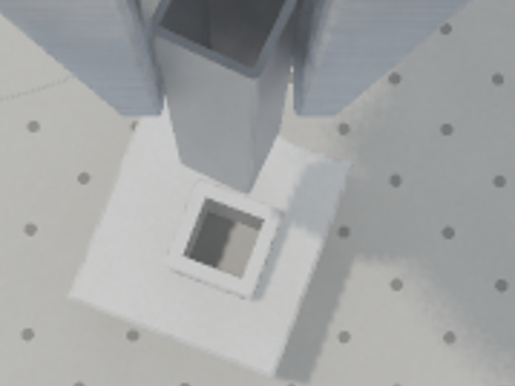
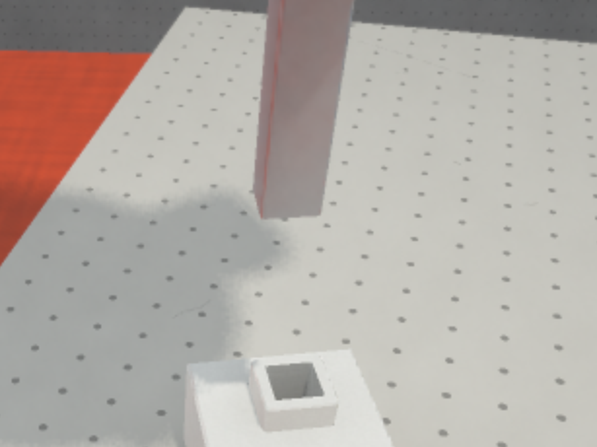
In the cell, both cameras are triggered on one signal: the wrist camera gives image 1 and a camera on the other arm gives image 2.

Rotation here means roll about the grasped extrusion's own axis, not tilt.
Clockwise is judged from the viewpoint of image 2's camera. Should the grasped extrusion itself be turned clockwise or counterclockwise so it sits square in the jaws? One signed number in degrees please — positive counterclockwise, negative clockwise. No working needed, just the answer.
25.3
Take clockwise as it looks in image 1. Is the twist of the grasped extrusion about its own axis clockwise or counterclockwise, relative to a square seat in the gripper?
clockwise
